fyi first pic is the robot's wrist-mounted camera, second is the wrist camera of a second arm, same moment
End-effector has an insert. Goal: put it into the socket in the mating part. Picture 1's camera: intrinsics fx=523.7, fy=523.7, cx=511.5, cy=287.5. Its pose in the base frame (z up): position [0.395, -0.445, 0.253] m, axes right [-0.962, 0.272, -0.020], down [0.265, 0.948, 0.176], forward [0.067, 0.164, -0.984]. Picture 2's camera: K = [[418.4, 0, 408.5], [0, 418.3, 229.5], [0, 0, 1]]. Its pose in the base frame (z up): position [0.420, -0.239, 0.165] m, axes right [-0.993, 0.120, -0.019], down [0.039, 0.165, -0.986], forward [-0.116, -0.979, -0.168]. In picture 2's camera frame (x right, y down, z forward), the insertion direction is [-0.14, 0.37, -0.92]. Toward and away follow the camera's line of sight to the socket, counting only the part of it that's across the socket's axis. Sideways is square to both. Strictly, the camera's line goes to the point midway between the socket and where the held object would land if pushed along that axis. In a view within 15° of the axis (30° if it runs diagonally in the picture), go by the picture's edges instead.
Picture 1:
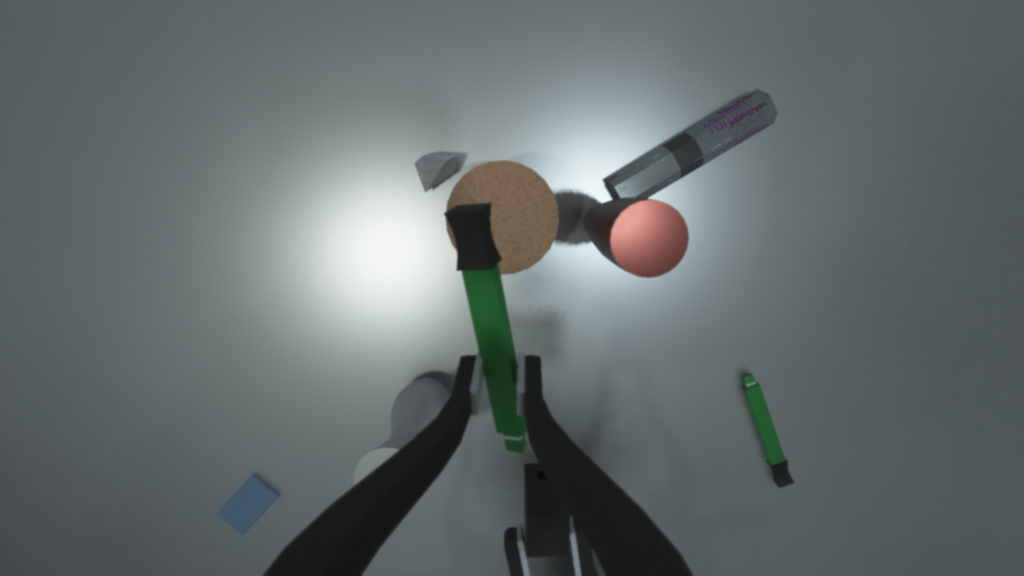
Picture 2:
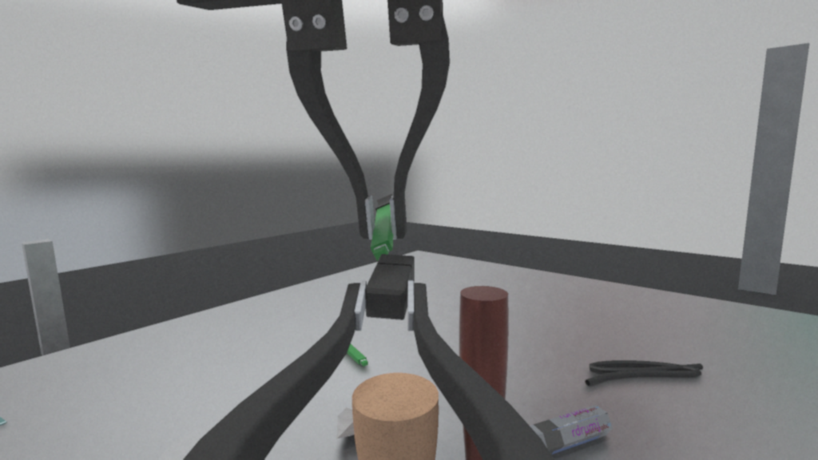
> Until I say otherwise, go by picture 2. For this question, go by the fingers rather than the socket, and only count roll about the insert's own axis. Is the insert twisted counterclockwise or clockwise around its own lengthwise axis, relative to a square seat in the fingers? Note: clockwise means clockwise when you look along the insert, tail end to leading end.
clockwise
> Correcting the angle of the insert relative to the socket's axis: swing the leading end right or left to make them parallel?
left
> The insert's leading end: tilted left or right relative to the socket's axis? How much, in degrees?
8.1 deg right
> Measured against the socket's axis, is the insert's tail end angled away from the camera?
yes
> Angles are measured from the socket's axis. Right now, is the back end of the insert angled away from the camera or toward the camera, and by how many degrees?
Away from the camera, 3.7 degrees
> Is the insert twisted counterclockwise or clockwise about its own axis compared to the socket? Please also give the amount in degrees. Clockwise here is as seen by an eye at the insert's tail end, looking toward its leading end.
23.7 deg clockwise
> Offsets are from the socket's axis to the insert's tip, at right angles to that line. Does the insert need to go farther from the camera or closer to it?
Closer to the camera, by 3 mm.
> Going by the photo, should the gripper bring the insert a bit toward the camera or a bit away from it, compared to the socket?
A bit toward the camera, 3 mm.
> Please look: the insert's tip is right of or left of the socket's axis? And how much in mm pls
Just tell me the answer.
7 mm left
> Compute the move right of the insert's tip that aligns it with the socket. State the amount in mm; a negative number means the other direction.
+7
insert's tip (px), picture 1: (516, 448)
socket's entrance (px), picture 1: (546, 475)
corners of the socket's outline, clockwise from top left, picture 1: (537, 470), (555, 470), (556, 479), (538, 479)
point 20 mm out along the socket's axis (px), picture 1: (547, 409)
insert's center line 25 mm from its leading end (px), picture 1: (499, 361)
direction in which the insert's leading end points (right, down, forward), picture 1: [0.17, 0.91, 0.37]
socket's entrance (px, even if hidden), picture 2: (397, 267)
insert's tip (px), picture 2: (380, 255)
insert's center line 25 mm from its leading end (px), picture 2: (383, 229)
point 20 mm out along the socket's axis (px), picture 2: (406, 243)
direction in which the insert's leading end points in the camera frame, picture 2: [0.02, 0.37, -0.93]
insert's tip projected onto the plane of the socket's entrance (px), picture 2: (375, 266)
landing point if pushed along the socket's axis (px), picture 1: (517, 475)
